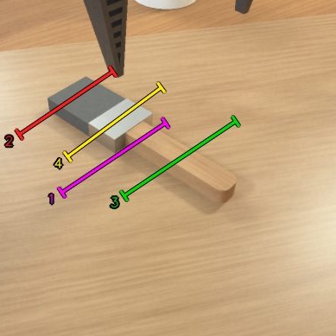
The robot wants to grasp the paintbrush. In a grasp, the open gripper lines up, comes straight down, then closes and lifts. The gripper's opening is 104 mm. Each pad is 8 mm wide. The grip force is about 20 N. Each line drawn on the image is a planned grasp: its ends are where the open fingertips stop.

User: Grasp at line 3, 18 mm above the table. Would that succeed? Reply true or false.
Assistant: false
